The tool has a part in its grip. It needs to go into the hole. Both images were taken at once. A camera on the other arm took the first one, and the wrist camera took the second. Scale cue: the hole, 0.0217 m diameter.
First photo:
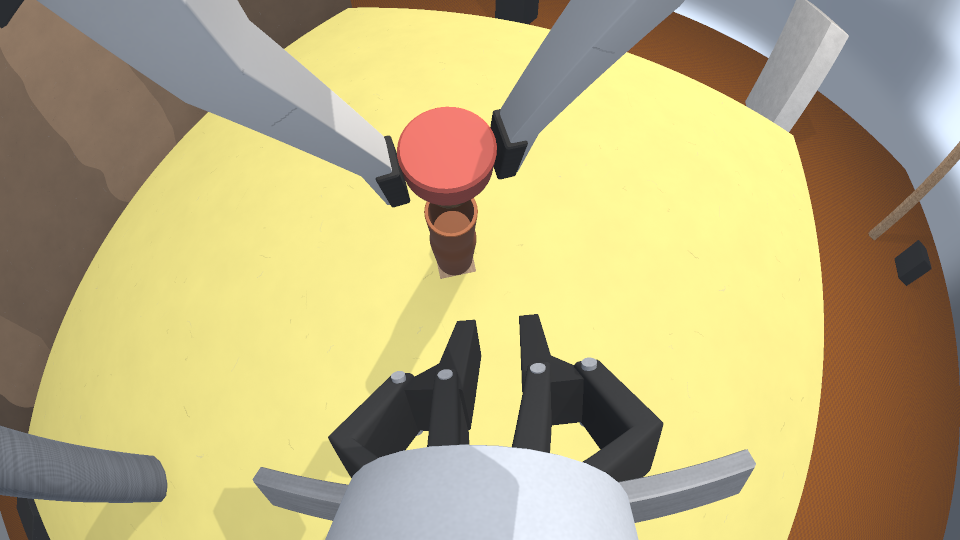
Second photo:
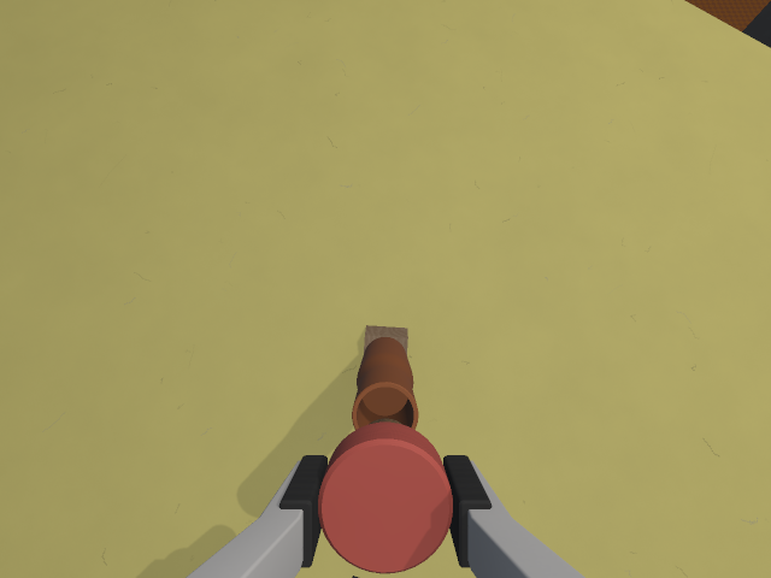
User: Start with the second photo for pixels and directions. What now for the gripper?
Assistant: It's lined up and straight, so guide it straight in.
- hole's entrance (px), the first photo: (450, 210)
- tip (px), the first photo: (449, 188)
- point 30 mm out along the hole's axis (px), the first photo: (449, 187)
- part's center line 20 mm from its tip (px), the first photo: (447, 166)
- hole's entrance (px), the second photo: (385, 415)
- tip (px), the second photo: (385, 445)
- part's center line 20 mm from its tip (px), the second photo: (385, 476)
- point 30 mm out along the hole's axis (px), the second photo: (385, 447)
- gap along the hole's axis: 29 mm
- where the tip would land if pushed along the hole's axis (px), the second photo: (385, 415)
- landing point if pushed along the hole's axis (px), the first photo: (451, 210)
